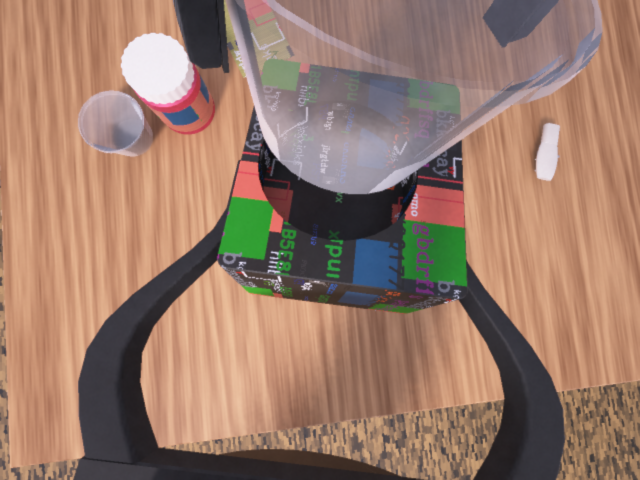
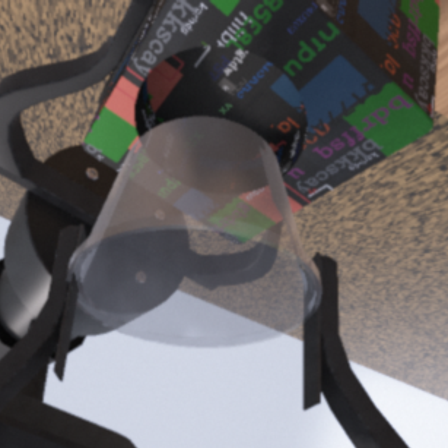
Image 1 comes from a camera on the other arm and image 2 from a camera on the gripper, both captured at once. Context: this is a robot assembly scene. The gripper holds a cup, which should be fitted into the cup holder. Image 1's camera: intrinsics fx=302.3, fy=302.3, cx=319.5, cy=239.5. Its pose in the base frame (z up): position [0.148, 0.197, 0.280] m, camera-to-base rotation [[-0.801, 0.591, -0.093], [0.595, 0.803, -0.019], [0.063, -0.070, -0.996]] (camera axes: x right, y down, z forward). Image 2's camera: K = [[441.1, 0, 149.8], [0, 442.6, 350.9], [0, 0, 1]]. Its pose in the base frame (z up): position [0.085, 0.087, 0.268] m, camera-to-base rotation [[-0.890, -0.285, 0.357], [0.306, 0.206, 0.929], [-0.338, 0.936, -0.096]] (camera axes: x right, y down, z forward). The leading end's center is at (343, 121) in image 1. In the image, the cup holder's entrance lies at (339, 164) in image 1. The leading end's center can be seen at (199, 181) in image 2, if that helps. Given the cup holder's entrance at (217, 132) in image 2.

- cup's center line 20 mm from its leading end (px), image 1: (377, 28)
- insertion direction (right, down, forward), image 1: [-0.06, 0.32, 0.95]
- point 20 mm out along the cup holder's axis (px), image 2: (199, 196)
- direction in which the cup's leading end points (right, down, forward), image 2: [0.11, -0.93, 0.35]
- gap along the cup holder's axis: 16 mm
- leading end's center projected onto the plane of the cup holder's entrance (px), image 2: (214, 130)
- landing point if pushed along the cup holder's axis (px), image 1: (335, 163)
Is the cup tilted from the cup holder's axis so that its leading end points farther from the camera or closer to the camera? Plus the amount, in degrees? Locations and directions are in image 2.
farther, 1°
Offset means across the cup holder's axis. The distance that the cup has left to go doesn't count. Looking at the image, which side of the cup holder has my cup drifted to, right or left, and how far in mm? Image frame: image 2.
Left, 1 mm
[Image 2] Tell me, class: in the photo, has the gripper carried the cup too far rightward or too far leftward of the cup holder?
It has carried it too far leftward.
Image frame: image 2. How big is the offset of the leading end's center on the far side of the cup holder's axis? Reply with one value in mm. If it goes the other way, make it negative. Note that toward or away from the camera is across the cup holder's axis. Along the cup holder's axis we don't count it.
0
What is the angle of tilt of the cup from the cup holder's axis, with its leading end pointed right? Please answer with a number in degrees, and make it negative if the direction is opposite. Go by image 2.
-9
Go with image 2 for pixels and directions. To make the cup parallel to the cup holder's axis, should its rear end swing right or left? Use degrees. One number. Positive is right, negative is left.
-9
